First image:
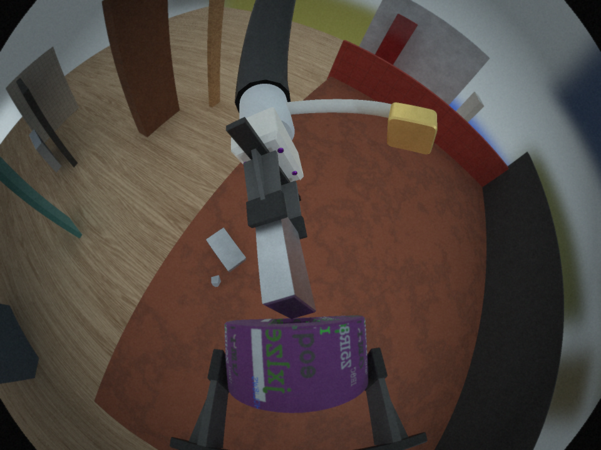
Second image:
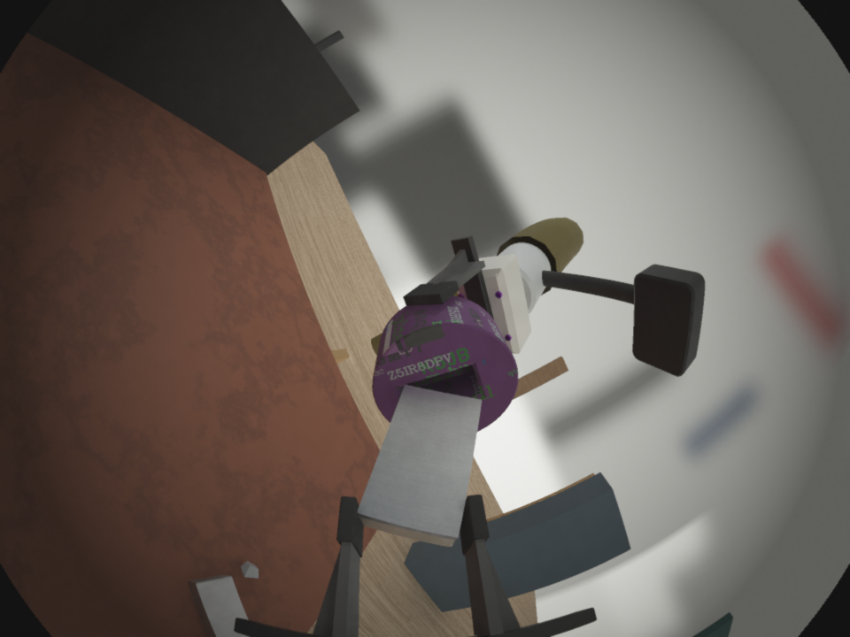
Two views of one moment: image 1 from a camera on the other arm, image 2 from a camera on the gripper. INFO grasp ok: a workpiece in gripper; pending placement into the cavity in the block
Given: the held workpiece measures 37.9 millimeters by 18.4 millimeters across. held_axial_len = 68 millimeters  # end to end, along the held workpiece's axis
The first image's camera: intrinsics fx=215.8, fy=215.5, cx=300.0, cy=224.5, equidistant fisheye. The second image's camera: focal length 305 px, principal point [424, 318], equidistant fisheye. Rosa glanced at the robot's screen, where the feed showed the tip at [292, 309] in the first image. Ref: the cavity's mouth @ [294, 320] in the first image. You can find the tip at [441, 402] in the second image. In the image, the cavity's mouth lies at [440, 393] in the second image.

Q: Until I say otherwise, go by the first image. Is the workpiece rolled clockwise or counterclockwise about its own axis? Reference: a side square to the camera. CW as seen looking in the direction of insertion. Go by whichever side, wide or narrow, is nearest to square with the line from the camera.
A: clockwise
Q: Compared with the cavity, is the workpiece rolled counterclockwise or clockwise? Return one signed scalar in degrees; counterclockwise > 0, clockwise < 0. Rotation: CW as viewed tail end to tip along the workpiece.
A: -22
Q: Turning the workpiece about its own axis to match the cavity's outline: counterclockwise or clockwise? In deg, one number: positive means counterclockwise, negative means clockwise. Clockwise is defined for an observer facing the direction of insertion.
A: 22
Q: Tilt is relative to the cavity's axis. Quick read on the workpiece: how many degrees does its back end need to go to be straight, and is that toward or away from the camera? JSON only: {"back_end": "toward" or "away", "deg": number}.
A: {"back_end": "toward", "deg": 19}
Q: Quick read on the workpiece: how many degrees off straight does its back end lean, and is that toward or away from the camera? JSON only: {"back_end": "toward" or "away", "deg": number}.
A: {"back_end": "away", "deg": 19}
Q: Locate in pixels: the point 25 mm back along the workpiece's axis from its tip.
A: [285, 272]
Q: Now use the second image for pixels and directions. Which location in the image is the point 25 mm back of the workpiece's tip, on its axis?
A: [431, 444]
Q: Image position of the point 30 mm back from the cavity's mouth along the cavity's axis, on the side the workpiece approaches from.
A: [445, 435]
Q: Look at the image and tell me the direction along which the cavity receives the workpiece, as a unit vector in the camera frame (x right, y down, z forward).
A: [-0.04, -0.42, 0.91]
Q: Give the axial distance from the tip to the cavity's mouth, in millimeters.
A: 6.6
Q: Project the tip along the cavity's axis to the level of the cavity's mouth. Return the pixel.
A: [440, 394]
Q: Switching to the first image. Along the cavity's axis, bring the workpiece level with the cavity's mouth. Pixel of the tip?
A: [292, 320]
